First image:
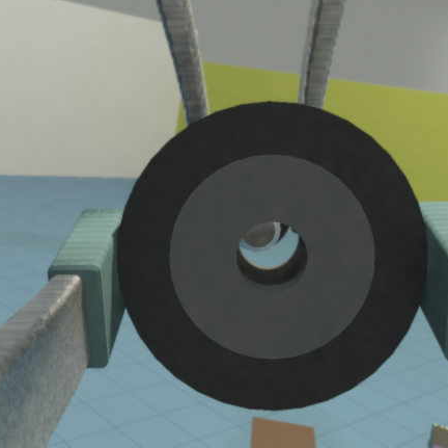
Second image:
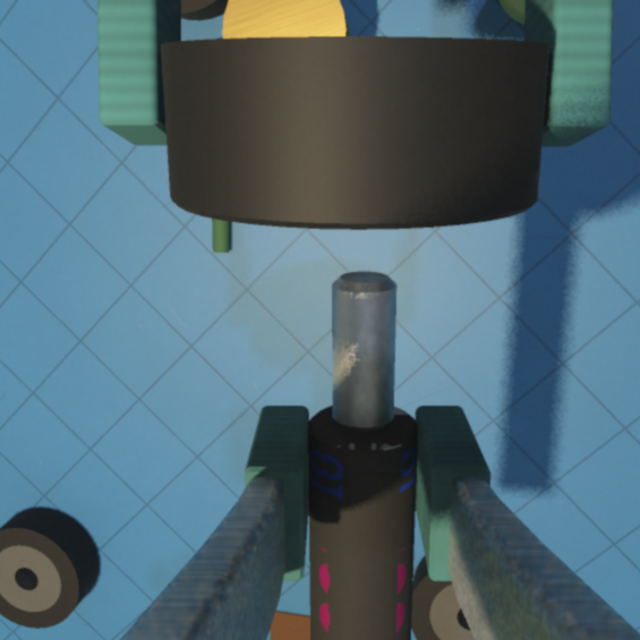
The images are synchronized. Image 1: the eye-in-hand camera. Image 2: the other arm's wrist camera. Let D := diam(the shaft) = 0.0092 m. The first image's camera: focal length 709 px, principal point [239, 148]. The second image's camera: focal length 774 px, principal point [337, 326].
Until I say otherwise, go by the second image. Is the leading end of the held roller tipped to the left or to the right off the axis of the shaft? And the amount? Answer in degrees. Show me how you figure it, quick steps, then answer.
Leading end at [353, 198]
10 mm back along its center line: [353, 123]
If it were straight, that would be at [353, 123]
The difference has a component of 0.2 px to the right
At about 7.5 px/mm, that's 0.2 / 7.5 = 0.0 mm
Its rear end leans asin(0.0 / 10) = 0° that way
=> 0 degrees
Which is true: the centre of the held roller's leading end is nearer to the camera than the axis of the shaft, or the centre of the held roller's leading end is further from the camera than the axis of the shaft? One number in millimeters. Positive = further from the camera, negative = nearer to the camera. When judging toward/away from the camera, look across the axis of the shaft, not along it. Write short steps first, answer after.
Leading end at [353, 198], shaft at [364, 277]
Gap along the axis ≈ 11.2 mm
Pushed straight on, it lands at [352, 277]
Its miss has a component of 0.8 px nearer to the camera
Scale that way ≈ 1.69 px/mm
Offset = 0.8 / 1.69 = 0.5 mm
=> -0.5
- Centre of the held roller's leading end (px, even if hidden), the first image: [268, 237]
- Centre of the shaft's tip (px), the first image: [257, 230]
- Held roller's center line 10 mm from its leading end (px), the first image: [269, 246]
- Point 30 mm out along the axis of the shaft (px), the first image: [261, 259]
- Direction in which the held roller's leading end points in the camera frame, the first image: [0.01, -0.04, 1.00]
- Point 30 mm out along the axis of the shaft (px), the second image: [366, 53]
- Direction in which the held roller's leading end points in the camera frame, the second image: [0.00, 0.95, 0.30]
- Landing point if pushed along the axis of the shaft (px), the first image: [266, 227]
